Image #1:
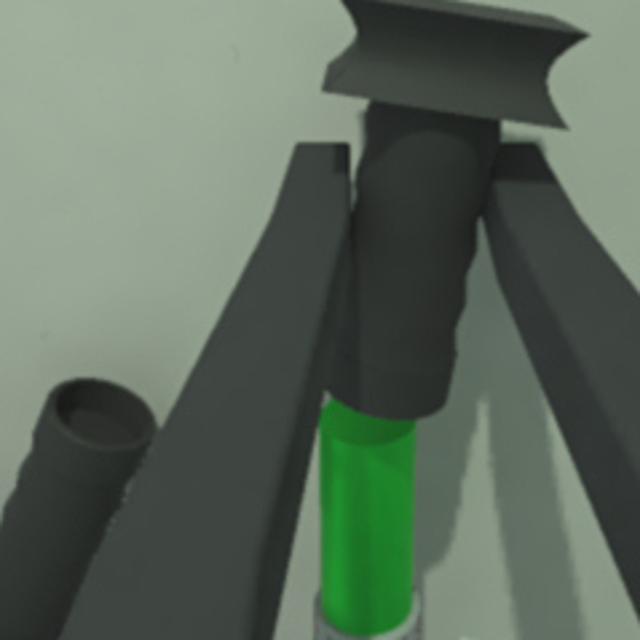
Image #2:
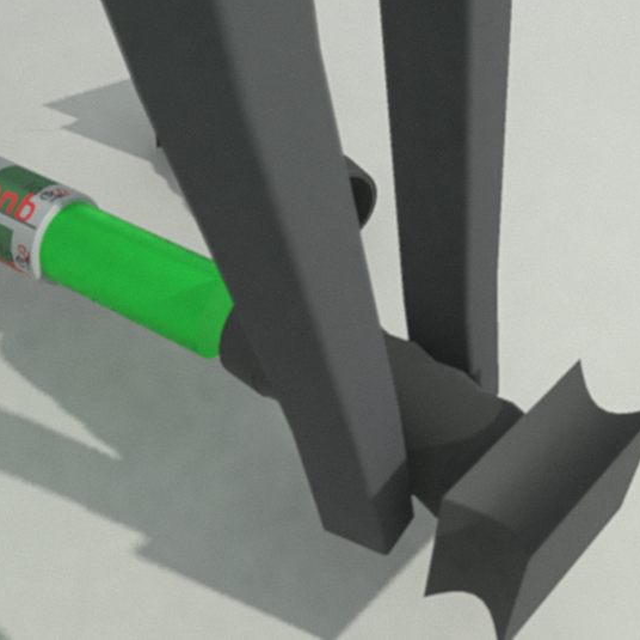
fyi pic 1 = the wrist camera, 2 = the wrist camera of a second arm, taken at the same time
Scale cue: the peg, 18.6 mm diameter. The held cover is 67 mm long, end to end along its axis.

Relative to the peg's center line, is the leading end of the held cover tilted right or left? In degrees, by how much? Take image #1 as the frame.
Left, 9.0 deg
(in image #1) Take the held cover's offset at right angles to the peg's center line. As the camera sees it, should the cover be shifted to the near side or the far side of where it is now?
the far side
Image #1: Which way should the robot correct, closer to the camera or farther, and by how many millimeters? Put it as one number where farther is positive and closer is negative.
+7.3 mm
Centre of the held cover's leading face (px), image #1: [384, 385]
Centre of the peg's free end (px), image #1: [367, 417]
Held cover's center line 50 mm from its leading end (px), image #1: [435, 111]
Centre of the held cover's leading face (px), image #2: [261, 320]
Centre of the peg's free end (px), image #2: [224, 316]
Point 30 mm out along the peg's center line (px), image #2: [354, 379]
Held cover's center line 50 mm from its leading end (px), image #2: [486, 468]
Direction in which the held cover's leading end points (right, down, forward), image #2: [-0.71, -0.47, 0.52]
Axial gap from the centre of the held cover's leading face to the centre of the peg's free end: 11.0 mm
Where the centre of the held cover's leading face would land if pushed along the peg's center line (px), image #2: [214, 298]
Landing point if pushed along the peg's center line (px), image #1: [383, 439]
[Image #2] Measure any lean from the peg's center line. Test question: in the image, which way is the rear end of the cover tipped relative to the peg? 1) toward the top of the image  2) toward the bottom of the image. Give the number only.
2
